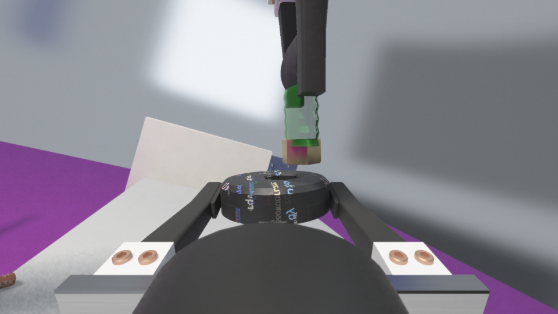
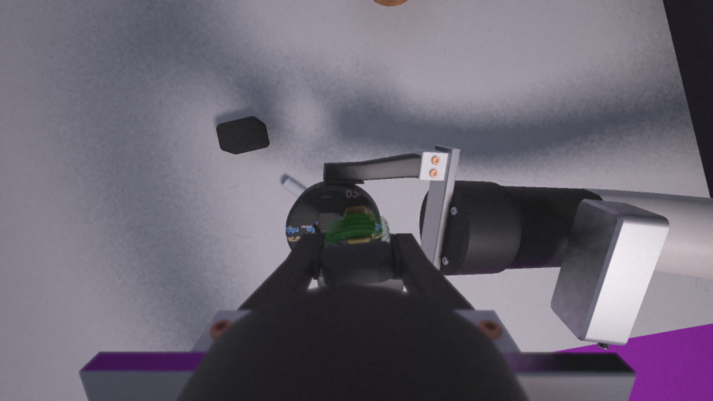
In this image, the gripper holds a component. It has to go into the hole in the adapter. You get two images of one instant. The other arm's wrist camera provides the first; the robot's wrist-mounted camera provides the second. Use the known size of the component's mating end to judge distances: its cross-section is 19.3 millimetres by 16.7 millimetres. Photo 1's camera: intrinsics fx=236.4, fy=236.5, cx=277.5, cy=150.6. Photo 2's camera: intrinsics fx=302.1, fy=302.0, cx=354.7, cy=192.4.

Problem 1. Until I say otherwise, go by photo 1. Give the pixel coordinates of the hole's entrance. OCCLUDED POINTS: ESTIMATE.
(281, 176)
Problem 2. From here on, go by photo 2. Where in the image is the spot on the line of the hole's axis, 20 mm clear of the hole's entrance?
(326, 242)
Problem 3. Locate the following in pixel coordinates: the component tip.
(357, 220)
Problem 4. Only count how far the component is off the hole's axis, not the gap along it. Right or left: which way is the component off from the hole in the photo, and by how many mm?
Right, 15 mm
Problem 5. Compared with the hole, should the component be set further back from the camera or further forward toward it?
Further back
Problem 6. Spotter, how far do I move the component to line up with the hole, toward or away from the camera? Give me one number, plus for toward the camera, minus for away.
-10 mm
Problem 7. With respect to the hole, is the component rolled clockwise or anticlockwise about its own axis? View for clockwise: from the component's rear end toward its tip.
anticlockwise
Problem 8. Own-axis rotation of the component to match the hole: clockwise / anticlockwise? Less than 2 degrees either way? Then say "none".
clockwise
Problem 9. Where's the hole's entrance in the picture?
(330, 227)
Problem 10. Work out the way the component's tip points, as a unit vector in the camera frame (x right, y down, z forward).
[0.01, -0.28, 0.96]
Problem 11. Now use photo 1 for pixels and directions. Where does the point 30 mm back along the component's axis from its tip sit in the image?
(299, 101)
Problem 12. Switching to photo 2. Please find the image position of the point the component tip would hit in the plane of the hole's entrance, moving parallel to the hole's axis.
(357, 214)
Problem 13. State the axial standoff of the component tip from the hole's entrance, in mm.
9 mm
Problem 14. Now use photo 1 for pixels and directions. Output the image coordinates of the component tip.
(301, 162)
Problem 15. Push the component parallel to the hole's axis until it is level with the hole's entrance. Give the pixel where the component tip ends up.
(301, 181)
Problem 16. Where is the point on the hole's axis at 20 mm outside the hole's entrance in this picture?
(280, 140)
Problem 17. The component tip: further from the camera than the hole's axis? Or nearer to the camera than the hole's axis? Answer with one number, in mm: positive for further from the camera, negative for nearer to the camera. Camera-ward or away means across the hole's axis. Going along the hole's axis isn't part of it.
-15
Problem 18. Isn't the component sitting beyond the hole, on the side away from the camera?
No
